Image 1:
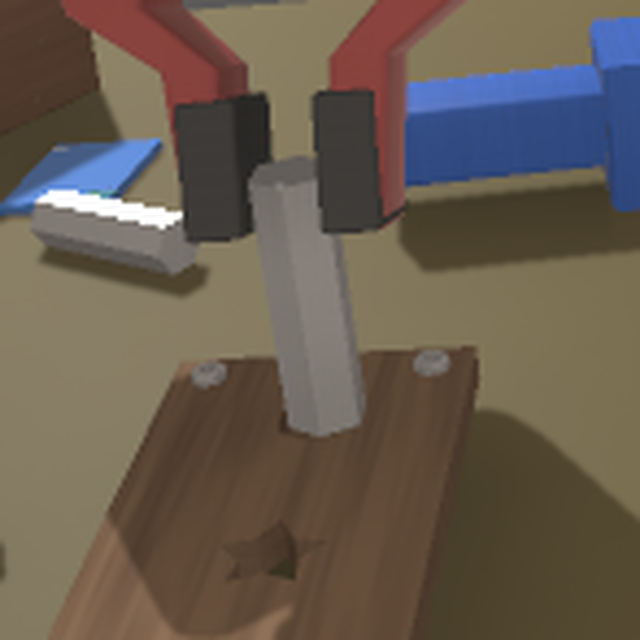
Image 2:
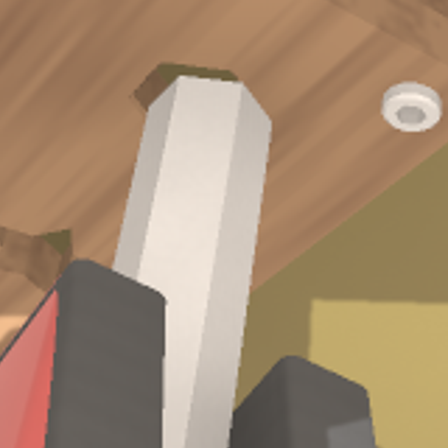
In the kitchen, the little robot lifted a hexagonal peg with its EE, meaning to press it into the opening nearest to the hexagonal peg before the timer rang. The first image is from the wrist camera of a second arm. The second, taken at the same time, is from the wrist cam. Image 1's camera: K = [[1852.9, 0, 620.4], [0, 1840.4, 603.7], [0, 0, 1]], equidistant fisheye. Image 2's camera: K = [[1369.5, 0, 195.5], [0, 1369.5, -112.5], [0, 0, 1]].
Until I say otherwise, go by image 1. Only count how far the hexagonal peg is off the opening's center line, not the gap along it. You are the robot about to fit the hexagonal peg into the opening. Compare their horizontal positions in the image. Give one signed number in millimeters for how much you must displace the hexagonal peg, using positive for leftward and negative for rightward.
+1.4 mm
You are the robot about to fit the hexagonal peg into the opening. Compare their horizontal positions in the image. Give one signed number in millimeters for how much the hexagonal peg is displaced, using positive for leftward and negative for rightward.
-1.4 mm
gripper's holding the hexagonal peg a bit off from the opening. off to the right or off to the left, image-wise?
to the right
